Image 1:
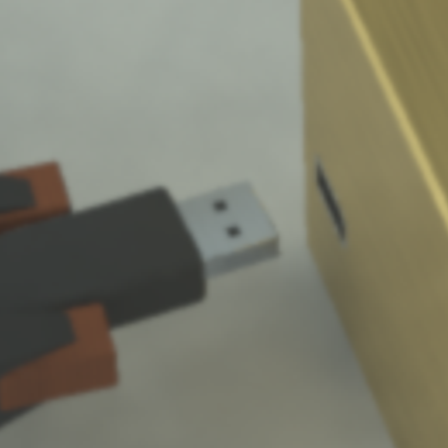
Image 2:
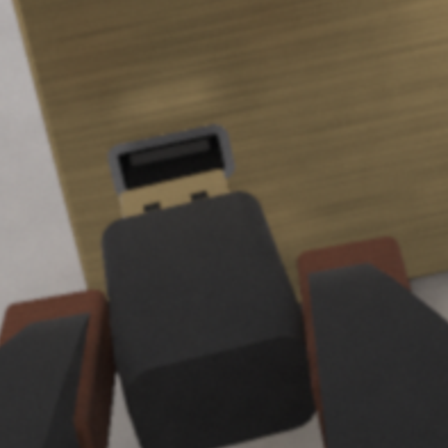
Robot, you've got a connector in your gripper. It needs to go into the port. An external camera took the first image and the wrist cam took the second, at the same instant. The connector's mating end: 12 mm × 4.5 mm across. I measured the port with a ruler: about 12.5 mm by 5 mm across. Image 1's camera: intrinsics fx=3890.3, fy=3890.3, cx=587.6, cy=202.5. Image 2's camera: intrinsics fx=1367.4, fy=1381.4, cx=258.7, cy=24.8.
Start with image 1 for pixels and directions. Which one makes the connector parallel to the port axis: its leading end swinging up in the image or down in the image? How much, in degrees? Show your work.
Leading end at (264, 218)
30 mm back along its center line: (64, 279)
If it were straight, that would be at (59, 267)
The difference has a component of 12.9 px down in the image
At about 7.15 px/mm, that's 12.9 / 7.15 = 1.8 mm
Its rear end leans asin(1.8 / 30) = 3° that way, so its leading end points up in the image
Answer: Down, 3°
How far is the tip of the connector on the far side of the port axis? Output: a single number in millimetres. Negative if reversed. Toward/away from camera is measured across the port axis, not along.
0.0
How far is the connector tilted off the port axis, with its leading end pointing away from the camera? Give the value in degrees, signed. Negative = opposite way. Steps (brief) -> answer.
If it were straight, the connector would be seen about 80° from end-on
It's seen about 76° from end-on
Its rear end leans 80 - 76 = 4° toward the camera, so its leading end points away from the camera
Answer: 4
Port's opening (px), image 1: (330, 201)
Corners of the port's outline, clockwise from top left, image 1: (317, 159), (343, 219), (344, 243), (317, 183)
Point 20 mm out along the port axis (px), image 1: (195, 233)
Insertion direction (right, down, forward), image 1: [0.94, -0.23, 0.26]
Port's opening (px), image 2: (171, 161)
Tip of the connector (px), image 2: (174, 198)
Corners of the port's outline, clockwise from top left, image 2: (116, 153), (218, 132), (226, 169), (125, 191)
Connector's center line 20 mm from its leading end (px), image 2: (194, 281)
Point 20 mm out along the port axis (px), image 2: (175, 238)
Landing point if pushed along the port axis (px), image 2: (172, 162)
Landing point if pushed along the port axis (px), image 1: (330, 202)
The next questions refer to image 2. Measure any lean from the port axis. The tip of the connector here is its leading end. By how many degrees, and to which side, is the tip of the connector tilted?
5° to the left
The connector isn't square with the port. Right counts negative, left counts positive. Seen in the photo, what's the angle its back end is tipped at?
-5°
